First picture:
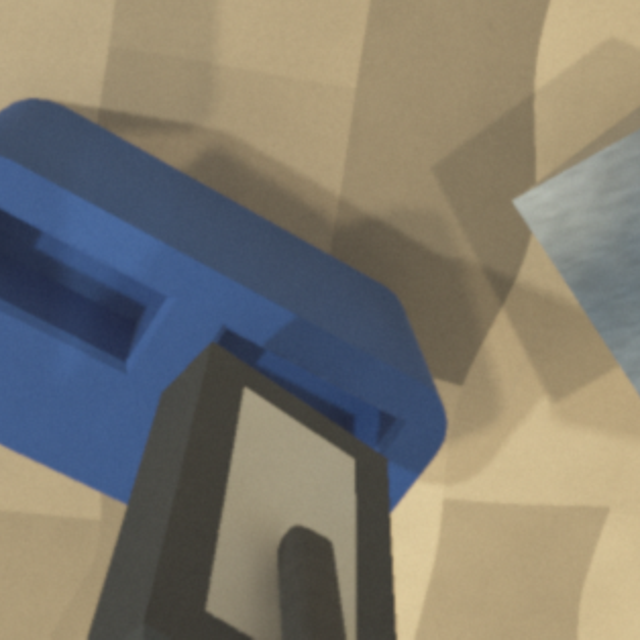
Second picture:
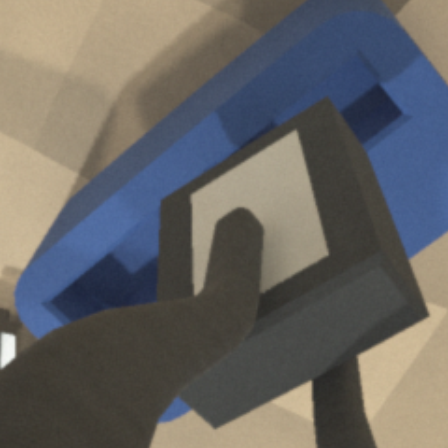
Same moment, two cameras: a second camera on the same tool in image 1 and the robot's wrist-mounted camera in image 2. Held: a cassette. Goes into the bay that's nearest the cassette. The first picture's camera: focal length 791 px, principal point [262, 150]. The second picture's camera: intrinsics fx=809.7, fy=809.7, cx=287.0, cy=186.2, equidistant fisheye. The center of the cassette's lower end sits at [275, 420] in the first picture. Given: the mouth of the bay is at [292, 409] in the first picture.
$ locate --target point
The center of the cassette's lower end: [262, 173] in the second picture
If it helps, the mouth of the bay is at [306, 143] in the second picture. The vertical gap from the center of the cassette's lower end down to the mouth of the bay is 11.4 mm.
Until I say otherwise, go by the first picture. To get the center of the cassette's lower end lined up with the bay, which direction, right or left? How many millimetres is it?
right, 2.5 mm
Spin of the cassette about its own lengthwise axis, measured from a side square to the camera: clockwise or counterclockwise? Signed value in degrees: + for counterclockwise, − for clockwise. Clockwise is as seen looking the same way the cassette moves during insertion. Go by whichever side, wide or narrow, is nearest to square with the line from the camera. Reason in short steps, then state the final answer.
Across its leading end, its midline runs from [193, 366] to [354, 472]
Square to the camera, that would run from [174, 406] to [378, 434]
So it's rolled about 33° clockwise
Answer: -33
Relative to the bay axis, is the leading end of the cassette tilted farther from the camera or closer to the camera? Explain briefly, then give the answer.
Leading end at [275, 420]
20 mm back along its center line: [260, 549]
If it were straight, that would be at [282, 529]
The difference has a component of 21.6 px farther from the camera
At about 7.21 px/mm, that's 21.6 / 7.21 = 3.0 mm
Its rear end leans asin(3.0 / 20) = 9° that way, so its leading end points closer to the camera
Answer: closer
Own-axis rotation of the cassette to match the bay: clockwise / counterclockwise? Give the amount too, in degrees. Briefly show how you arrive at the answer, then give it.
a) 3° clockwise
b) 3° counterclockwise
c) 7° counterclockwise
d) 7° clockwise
Across its leading end, its midline runs from [193, 366] to [354, 472]
Matched to the bay, that would run from [187, 373] to [361, 465]
So it's rolled about 7° clockwise
Answer: c
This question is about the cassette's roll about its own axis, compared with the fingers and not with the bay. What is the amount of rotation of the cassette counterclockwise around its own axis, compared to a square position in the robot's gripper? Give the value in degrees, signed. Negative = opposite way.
-4
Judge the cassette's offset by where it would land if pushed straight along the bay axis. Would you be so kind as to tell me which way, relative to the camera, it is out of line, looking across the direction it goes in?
Toward the camera
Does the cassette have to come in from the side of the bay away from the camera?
No
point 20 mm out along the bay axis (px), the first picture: [301, 502]
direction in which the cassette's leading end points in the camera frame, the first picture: [0.10, -0.43, 0.90]
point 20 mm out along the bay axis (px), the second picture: [309, 190]
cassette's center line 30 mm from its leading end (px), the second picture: [283, 299]
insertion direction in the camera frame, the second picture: [0.00, -0.38, 0.93]
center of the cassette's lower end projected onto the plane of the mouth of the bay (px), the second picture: [264, 148]
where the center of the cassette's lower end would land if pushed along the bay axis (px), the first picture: [272, 373]
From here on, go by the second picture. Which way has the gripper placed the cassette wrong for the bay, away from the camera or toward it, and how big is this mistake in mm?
Away from the camera, 0.8 mm.
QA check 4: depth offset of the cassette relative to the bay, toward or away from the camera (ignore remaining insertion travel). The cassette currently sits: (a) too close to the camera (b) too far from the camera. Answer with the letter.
b
